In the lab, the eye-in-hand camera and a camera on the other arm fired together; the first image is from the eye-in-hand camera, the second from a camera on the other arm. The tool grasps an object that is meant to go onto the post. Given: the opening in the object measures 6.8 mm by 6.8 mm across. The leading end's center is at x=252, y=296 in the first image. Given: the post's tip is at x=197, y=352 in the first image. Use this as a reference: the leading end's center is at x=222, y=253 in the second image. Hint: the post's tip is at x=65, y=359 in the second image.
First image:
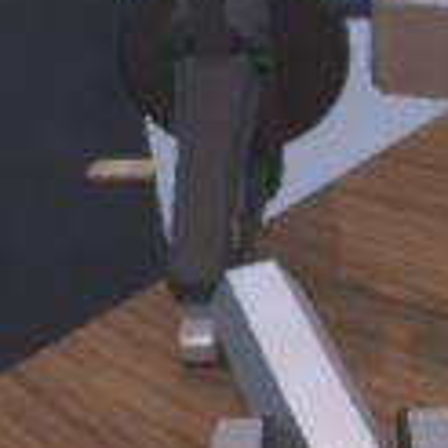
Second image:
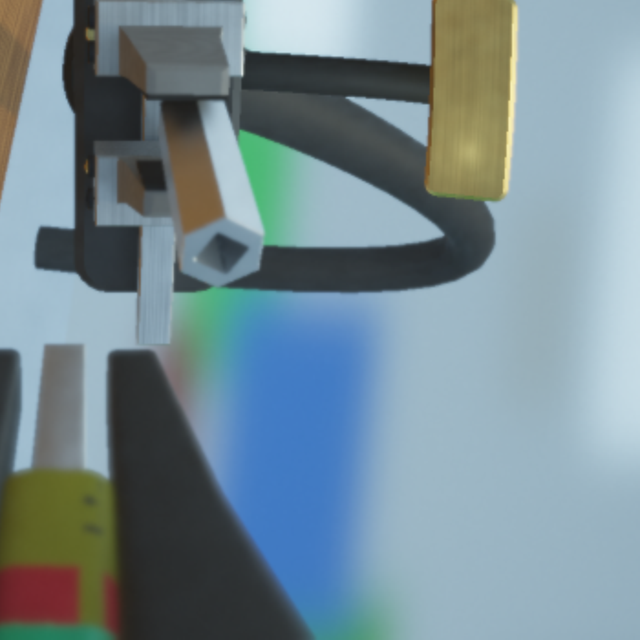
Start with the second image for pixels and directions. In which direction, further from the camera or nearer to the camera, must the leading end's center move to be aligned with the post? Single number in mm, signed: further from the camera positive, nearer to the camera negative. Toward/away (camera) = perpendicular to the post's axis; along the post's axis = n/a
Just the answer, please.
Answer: 8.0
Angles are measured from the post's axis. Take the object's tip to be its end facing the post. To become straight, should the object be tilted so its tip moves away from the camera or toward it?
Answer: It should be tilted so its tip moves toward the camera.
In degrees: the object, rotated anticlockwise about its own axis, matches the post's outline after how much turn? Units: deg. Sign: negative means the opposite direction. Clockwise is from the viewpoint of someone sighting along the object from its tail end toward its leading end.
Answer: -29
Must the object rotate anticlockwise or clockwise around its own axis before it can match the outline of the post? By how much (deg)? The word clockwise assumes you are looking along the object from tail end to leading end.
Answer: 29° clockwise
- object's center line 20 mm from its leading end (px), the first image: x=296, y=384
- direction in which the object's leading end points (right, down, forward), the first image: [-0.39, -0.46, 0.80]
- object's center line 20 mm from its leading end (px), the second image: x=206, y=182
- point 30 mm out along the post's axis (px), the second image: x=68, y=284
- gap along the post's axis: 11.5 mm
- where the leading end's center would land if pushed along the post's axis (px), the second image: x=234, y=280
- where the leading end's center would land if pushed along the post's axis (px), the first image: x=254, y=249
